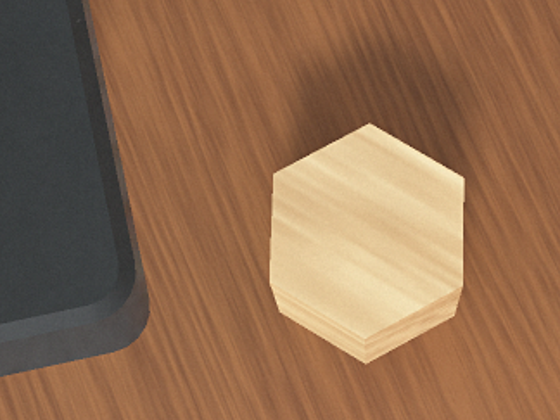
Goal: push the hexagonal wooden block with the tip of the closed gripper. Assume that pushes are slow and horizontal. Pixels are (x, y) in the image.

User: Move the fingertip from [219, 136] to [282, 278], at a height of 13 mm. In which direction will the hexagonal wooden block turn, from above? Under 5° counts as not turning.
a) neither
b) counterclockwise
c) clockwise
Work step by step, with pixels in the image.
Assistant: In the image, it goes mostly down.
The center of mass is at [367, 247]. Projected to the push's height, it's at [367, 253].
The push's line passes left of the center of mass.
Pushing down, left of the center of mass, turns it counterclockwise.
Answer: b
